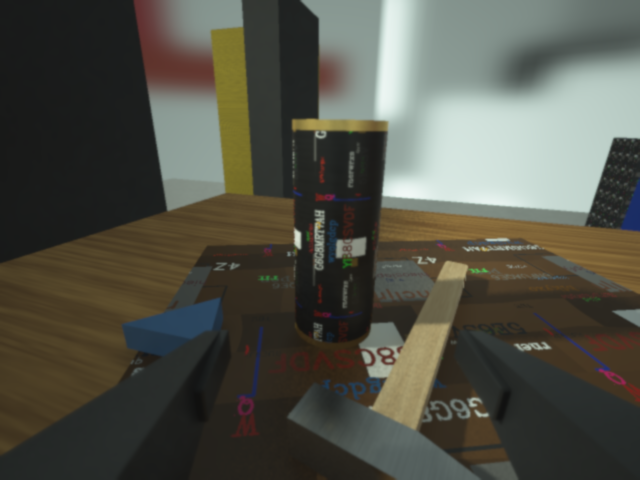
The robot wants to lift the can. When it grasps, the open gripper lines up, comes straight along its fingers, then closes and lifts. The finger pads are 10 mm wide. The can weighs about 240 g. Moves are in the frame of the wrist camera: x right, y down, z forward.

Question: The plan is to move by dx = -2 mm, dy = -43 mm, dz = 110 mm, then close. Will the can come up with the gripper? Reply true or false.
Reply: true
